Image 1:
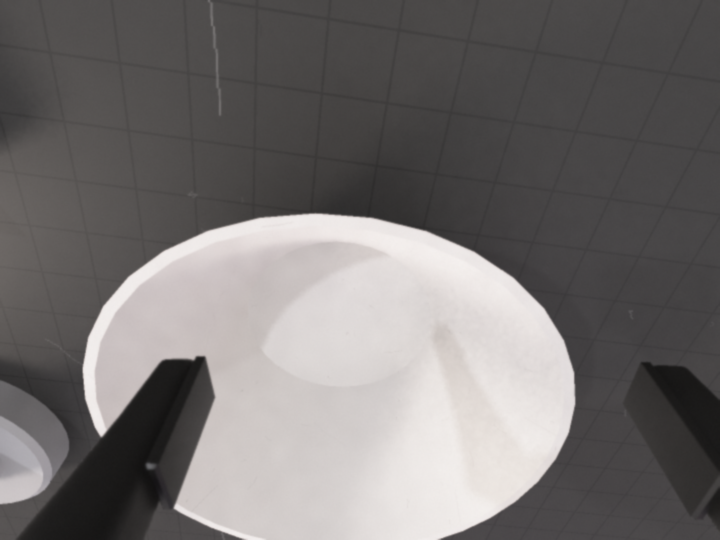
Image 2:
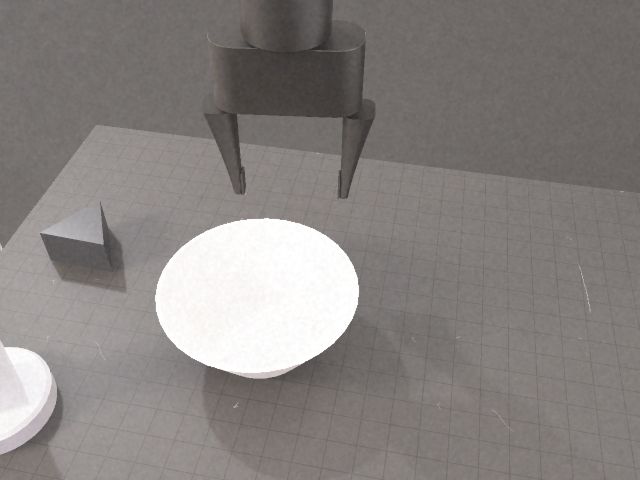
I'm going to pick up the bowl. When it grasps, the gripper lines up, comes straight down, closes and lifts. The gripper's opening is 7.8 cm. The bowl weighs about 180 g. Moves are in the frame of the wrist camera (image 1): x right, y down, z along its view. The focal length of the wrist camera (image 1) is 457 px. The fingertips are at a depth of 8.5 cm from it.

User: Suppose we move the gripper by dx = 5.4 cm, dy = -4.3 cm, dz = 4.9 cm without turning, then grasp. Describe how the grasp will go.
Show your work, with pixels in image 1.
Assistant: Open fingertips: (447, 191) and (715, 193)
Their height above the table: 4.2 cm
Way in: a finger hits the bowl at (443, 239).
Answer: A finger hits the bowl on the way in.

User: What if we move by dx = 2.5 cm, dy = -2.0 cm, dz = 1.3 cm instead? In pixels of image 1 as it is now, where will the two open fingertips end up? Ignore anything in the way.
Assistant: (347, 269) and (713, 273)

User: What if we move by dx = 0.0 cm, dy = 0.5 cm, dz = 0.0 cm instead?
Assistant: (212, 400) and (631, 407)

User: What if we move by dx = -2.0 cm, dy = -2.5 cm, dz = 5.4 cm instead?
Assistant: (202, 253) and (457, 256)

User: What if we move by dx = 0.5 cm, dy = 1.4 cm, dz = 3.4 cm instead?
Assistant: (274, 398) and (572, 403)

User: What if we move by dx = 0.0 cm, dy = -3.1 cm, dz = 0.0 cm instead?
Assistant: (211, 209) and (629, 212)

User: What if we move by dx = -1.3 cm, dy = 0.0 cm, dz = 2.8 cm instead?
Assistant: (194, 350) and (510, 354)
